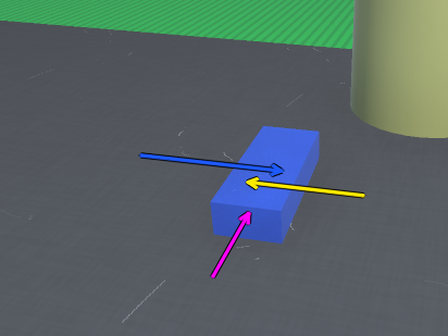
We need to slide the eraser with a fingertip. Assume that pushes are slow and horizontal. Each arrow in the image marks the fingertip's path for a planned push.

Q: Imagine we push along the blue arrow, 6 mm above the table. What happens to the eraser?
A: It slides, and turns clockwise by about 35° (seen from above).
